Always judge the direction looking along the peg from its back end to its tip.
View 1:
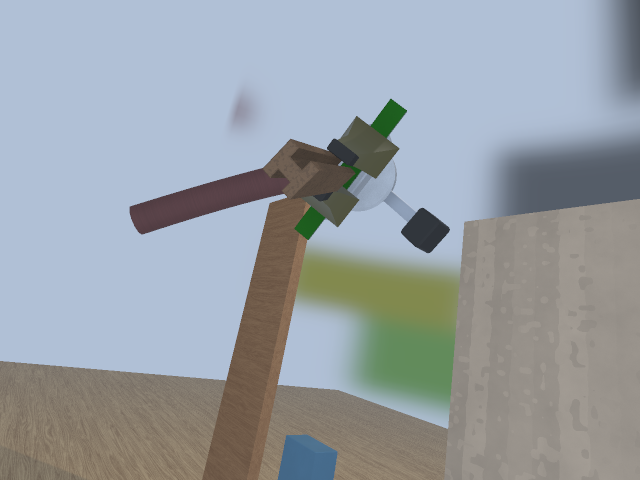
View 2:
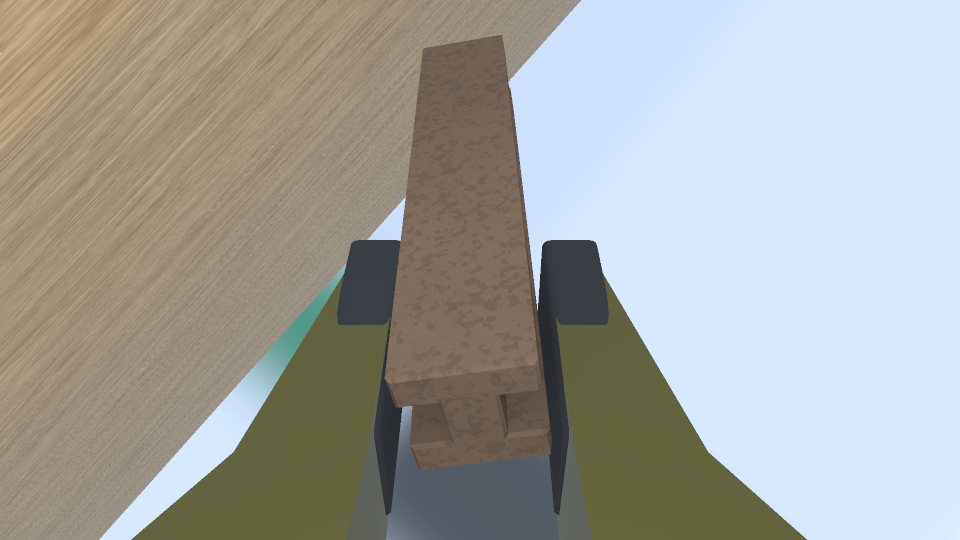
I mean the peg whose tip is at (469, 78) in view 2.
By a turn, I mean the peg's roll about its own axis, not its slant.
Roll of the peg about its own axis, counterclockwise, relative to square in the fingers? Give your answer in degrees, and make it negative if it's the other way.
+9.7
